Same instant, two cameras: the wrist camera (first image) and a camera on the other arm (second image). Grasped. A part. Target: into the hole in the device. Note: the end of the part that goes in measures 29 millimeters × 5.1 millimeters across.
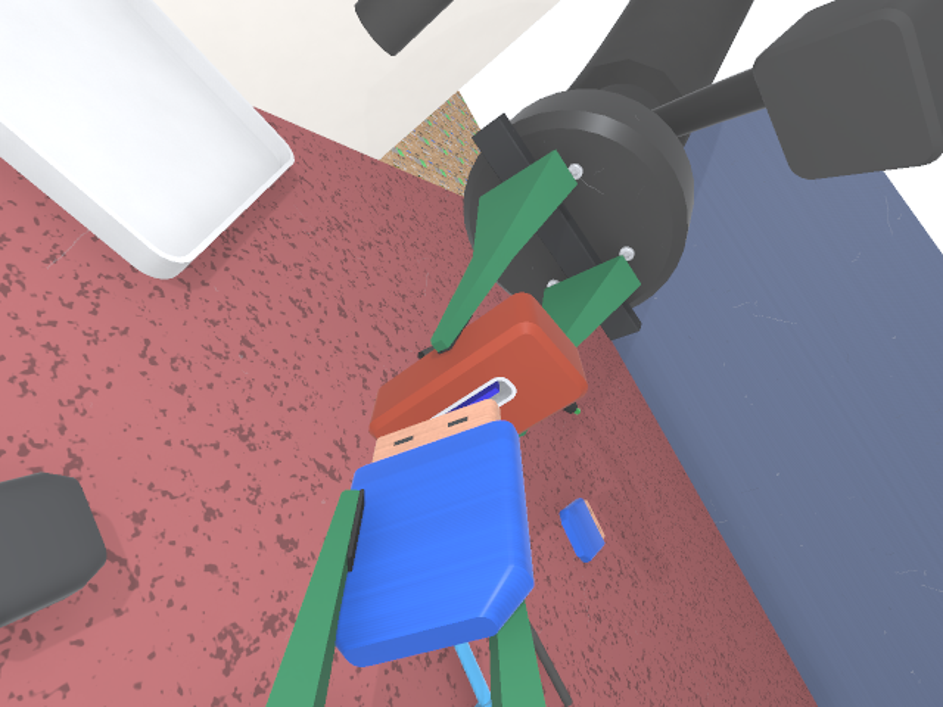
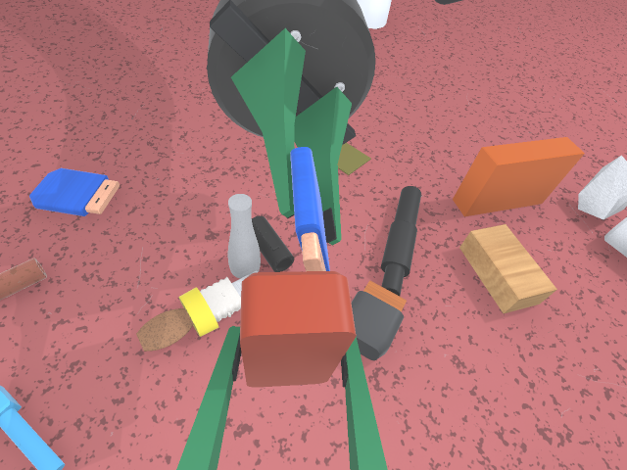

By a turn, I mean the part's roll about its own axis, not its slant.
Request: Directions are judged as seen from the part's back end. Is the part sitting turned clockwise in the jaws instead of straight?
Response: no
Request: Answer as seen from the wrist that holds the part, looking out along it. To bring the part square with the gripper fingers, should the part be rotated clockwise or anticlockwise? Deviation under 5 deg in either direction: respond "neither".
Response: clockwise
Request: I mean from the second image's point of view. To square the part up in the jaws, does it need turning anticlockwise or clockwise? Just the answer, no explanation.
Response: anticlockwise
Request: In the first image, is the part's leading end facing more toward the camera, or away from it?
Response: away
